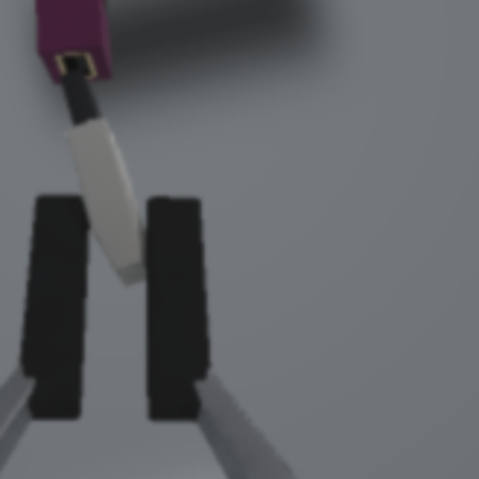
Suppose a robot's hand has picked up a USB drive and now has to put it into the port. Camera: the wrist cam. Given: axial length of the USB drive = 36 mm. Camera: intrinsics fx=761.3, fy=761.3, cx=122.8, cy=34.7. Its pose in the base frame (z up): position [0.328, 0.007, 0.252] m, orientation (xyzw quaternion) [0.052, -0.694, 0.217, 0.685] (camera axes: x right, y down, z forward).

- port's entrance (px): (76, 66)
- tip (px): (78, 86)
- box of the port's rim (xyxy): [59, 53, 93, 77]
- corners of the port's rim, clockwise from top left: (59, 56), (85, 53), (93, 75), (68, 77)
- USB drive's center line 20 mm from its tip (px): (106, 182)
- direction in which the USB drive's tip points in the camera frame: [-0.28, -0.79, 0.55]
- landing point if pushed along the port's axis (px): (76, 66)
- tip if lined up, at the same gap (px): (77, 86)
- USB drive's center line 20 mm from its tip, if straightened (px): (83, 194)

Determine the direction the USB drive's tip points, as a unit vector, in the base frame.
[-0.21, -0.98, -0.07]

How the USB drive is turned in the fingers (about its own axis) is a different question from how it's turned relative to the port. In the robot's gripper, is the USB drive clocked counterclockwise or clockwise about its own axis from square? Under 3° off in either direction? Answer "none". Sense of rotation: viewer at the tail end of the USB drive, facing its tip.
counterclockwise

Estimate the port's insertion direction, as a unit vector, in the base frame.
[0.00, -0.99, 0.15]

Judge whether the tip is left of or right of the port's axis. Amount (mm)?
0 mm

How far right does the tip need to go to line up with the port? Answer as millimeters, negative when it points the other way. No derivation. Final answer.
0

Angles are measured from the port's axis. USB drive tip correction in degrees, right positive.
11

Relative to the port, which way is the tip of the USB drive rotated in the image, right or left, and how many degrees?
Left, 11 degrees

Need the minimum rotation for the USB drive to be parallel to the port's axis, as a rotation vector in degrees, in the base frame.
[-13, 2, 12]

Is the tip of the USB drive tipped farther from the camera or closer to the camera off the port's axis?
farther

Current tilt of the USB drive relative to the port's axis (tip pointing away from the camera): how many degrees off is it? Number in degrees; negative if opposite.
13

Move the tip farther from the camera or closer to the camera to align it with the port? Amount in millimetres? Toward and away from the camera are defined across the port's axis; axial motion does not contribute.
0 mm
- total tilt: 18°
